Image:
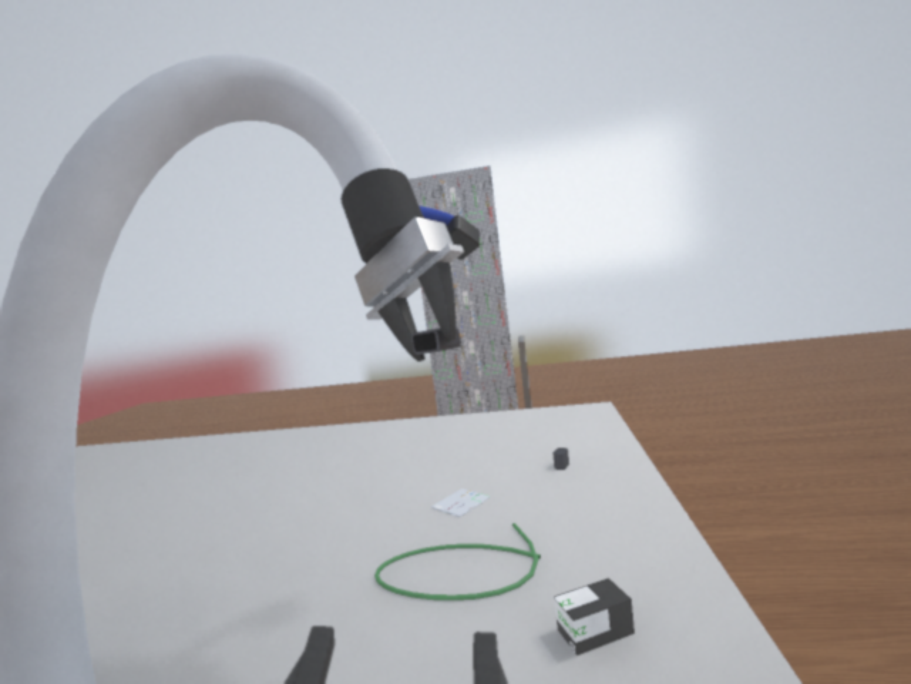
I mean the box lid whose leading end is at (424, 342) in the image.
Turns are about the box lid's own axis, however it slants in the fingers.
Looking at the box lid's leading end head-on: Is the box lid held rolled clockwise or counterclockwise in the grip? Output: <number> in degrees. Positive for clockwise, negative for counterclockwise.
+20

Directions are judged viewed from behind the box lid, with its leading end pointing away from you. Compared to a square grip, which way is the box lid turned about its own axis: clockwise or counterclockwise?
counterclockwise

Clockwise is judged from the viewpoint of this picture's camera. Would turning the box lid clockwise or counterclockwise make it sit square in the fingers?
counterclockwise

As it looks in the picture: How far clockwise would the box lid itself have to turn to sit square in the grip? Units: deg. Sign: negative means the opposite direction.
-20
